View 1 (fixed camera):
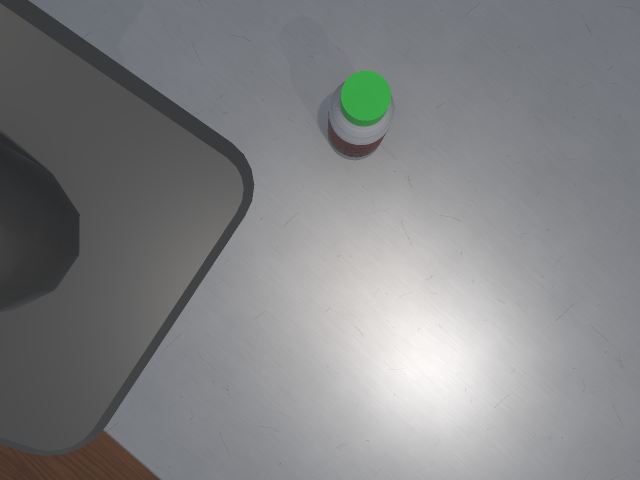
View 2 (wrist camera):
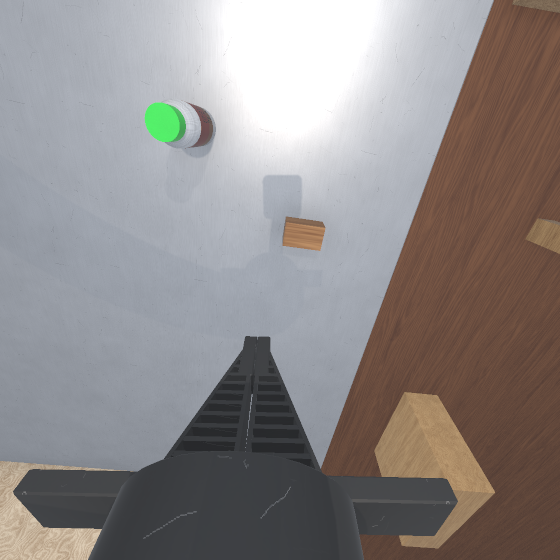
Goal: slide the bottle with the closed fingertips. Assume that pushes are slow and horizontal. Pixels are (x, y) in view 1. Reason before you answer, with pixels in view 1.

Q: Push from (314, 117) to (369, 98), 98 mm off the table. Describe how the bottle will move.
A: Center of mass: (359, 119)
The push is 98 mm up, and the edge of the base is 20 mm past the center of mass.
Tipping takes table friction over about 0.2, and most tables have more.
Answer: It starts to tip over.
